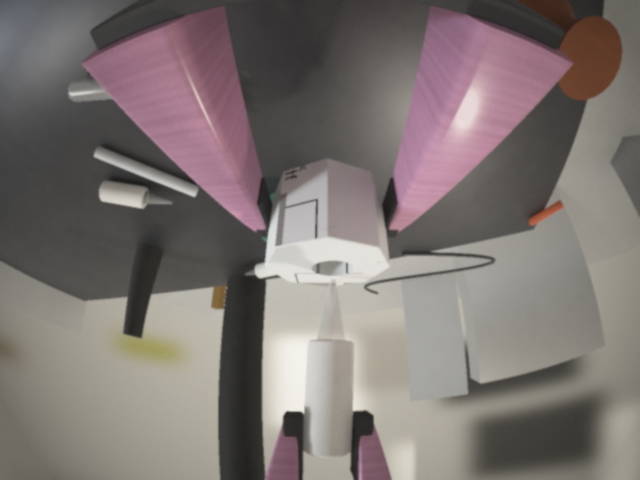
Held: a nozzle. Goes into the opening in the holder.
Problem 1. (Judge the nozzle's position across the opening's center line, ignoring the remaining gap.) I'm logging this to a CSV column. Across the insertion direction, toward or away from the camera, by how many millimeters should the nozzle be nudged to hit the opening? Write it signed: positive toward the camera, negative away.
8.2

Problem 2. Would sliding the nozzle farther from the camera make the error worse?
Yes

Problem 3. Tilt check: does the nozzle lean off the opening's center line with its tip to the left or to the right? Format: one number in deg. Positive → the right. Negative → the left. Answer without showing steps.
2

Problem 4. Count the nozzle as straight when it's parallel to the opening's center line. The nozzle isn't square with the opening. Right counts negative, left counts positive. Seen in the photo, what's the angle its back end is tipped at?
2°

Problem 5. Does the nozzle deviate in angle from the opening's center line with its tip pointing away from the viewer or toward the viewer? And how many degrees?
0 degrees
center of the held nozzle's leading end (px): [333, 279]
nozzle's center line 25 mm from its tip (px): [331, 335]
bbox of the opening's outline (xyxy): [311, 260, 353, 275]
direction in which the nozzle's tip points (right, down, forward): [0.04, -0.88, 0.47]
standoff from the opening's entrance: 0.0019 m
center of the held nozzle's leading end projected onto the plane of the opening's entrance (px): [333, 275]
